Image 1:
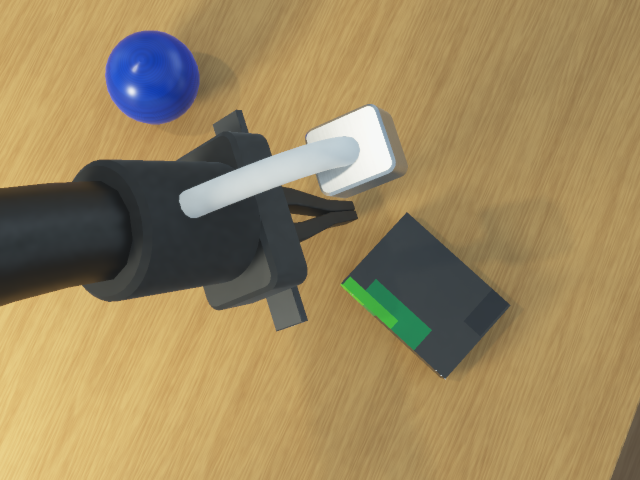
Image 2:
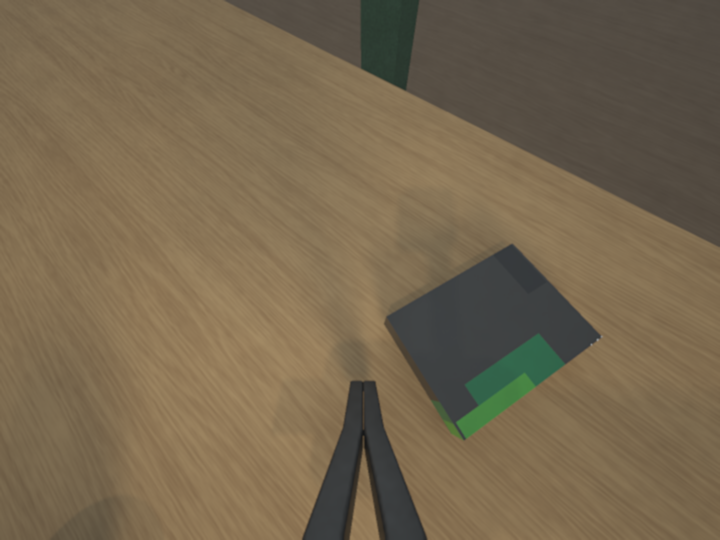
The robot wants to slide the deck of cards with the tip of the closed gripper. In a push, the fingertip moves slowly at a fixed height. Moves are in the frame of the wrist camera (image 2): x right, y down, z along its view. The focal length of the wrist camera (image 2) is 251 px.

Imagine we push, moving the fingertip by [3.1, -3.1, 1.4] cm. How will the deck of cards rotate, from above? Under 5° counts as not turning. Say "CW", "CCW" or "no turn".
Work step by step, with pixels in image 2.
The push goes from [363, 390] to [414, 328].
In image 2, it goes mostly up.
The center of mass is at [484, 329].
The push's line passes left of the center of mass.
Pushing up, left of the center of mass, turns it clockwise.
Answer: CW
